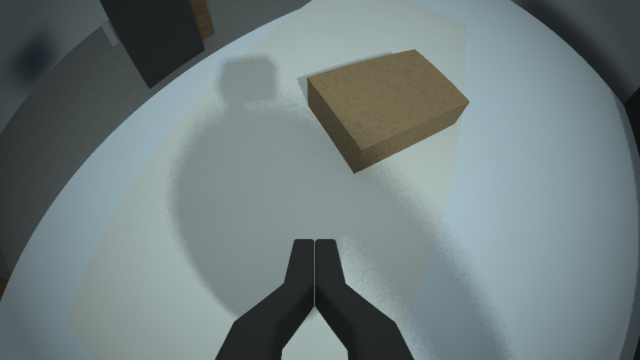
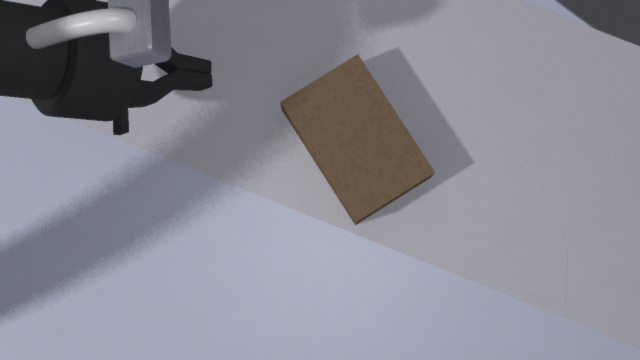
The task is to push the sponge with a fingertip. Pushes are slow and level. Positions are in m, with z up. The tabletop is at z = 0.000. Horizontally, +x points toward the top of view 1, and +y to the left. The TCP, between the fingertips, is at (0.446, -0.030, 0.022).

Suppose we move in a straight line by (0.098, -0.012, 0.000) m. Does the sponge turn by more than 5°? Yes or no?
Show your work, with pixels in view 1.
The push goes from (314, 252) to (333, 101).
In view 1, it goes mostly up.
The center of mass is at (390, 100). Projected to the push's height, it's at (393, 94).
The push's line passes left of the center of mass.
Pushing up, left of the center of mass, turns it clockwise.
Answer: Yes

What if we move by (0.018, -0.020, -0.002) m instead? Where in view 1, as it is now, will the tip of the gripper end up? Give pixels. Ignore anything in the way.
(353, 219)

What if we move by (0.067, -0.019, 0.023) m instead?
(351, 114)
